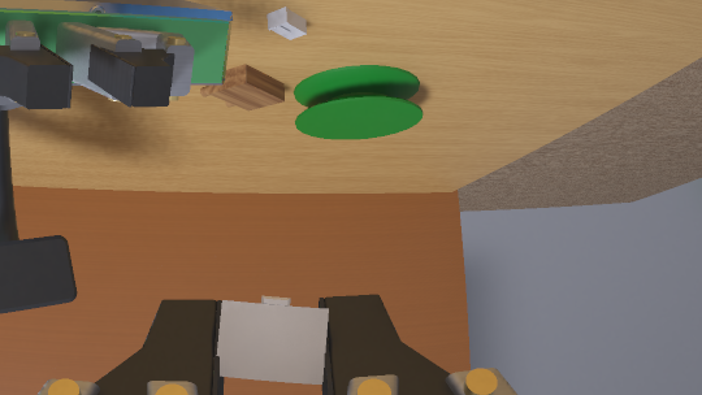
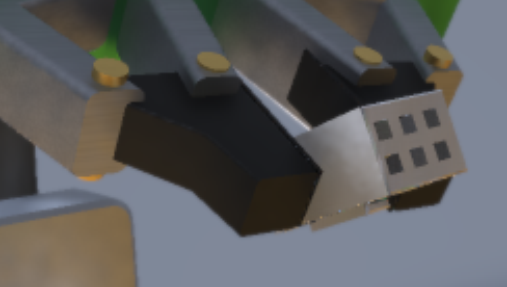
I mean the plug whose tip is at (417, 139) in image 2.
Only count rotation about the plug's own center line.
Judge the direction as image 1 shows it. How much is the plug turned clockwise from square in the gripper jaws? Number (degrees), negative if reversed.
7
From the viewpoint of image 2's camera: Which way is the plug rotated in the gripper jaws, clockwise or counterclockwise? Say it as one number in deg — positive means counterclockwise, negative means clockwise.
7
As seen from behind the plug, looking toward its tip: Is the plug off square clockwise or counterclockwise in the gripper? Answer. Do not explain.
clockwise
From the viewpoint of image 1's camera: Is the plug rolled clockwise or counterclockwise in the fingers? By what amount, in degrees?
7° clockwise
